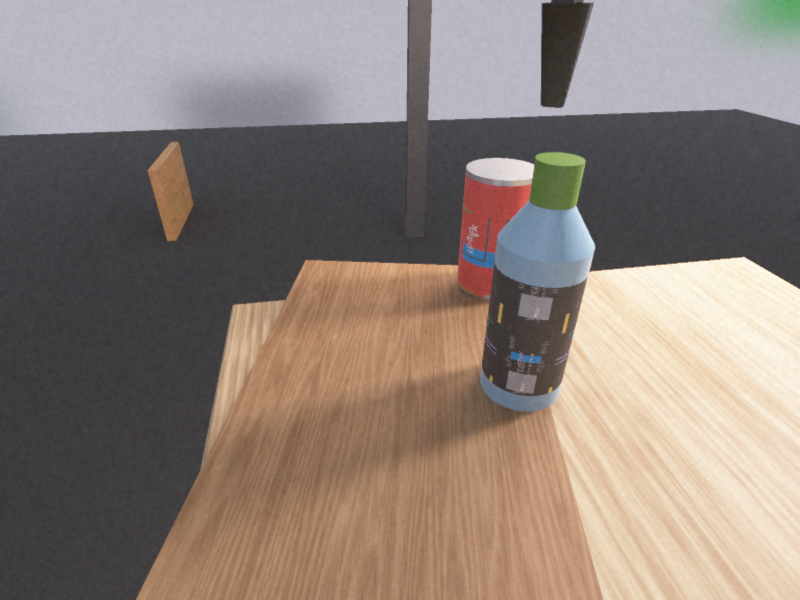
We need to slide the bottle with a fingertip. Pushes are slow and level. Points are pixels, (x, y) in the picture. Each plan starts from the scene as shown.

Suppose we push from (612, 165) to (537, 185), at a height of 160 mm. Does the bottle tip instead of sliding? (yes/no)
yes

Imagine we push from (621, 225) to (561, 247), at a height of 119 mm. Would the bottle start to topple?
Yes.
